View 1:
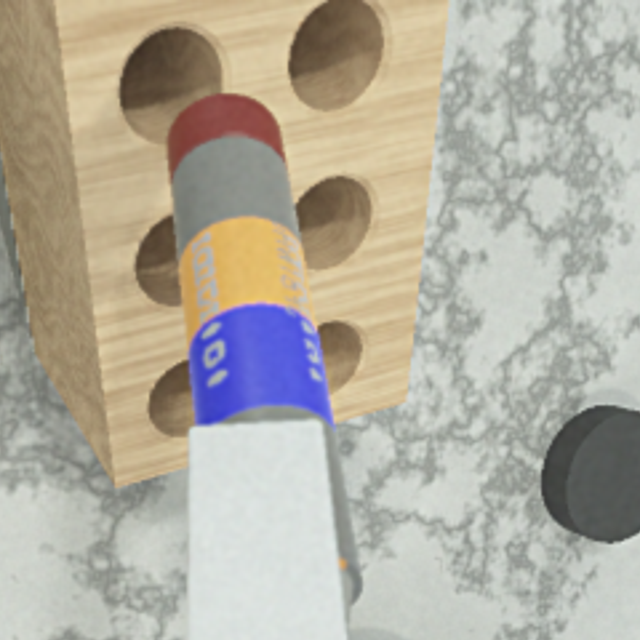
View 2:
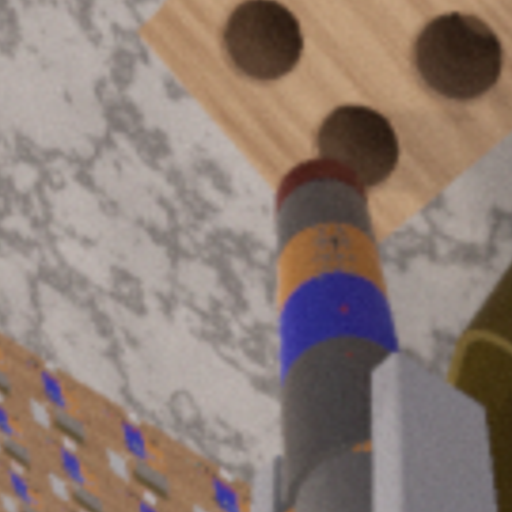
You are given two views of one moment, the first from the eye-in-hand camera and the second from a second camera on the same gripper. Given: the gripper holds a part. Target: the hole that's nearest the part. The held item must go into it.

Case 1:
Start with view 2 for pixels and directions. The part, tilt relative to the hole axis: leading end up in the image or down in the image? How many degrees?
3° up
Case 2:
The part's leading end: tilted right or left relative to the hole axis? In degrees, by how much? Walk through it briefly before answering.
Leading end at (320,198)
50 mm back along its center line: (340,362)
If it were straight, that would be at (198,337)
The difference has a component of 132.1 px right
At about 6.76 px/mm, that's 132.1 / 6.76 = 19.5 mm
Its back end leans asin(19.5 / 50) = 23° that way, so its leading end points left
Final answer: 23° left
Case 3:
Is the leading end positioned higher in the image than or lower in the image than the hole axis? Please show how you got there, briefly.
Leading end at (320,198), hole at (355,147)
Gap along the axis ≈ 22.3 mm
Pushed straight in, it lands at (357,155)
Its miss has a component of 7.7 px down in the image
Scale that way ≈ 4.7 px/mm
Offset = 7.7 / 4.7 = 1.6 mm
Final answer: Lower
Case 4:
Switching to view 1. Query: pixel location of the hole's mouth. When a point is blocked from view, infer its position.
(174,90)
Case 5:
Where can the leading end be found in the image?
(223,141)
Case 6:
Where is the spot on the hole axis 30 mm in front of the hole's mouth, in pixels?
(254,166)
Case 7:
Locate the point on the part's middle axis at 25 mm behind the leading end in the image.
(241,263)
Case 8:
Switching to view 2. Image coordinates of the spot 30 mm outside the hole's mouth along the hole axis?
(303,205)
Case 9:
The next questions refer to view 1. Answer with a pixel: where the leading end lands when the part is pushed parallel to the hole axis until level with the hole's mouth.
(165,86)
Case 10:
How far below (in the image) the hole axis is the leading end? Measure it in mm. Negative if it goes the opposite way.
-0.9
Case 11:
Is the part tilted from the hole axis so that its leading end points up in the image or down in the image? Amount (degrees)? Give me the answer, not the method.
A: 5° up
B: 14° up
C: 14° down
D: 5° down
B
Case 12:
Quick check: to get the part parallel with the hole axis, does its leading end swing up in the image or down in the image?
Down
